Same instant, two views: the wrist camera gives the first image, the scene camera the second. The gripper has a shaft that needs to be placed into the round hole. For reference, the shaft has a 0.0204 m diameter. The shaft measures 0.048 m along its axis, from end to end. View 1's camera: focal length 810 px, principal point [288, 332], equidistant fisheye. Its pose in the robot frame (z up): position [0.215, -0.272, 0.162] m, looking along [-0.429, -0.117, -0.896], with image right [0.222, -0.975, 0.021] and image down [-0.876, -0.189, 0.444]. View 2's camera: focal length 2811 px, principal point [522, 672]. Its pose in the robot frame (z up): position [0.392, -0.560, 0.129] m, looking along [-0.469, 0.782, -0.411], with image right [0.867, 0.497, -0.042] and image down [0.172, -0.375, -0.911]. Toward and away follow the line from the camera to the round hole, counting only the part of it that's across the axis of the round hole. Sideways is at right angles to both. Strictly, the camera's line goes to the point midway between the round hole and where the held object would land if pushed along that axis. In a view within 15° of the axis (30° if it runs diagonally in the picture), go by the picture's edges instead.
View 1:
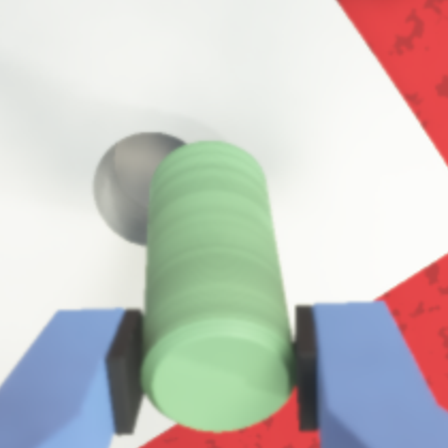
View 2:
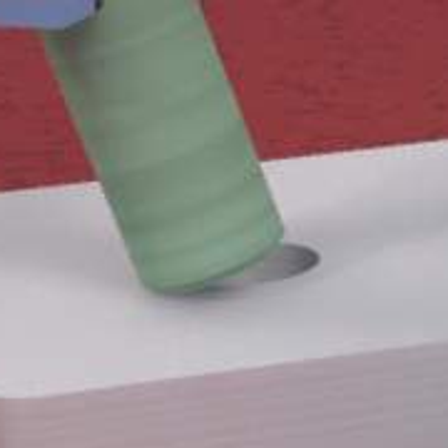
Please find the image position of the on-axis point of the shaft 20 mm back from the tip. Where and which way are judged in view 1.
[212, 255]

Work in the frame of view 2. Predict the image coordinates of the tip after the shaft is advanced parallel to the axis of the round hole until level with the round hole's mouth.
[218, 285]

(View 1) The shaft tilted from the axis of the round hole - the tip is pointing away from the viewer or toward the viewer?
Toward

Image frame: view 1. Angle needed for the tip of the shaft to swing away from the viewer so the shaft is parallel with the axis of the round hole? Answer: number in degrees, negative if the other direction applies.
+13

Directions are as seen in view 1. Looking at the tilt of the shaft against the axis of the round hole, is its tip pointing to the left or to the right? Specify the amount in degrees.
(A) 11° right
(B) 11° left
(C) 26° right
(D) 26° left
B

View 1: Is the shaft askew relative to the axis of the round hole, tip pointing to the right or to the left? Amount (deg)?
11° left

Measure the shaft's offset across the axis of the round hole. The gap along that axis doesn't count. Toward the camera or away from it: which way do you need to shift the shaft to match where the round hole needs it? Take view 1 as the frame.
Away

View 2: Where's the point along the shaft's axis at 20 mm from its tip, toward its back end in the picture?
[160, 124]

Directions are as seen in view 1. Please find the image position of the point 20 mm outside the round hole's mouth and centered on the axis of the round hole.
[134, 226]

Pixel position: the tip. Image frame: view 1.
[208, 187]

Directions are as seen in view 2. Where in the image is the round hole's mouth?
[240, 263]

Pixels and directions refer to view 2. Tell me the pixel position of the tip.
[216, 266]

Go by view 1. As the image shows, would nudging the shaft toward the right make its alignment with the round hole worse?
Yes

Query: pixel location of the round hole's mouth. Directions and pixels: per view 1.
[151, 190]

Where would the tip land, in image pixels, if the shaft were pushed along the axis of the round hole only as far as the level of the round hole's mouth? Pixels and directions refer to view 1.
[209, 183]

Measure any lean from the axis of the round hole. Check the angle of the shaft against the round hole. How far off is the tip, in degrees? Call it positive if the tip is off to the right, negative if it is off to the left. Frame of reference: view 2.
+16°

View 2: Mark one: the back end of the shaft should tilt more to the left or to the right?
right
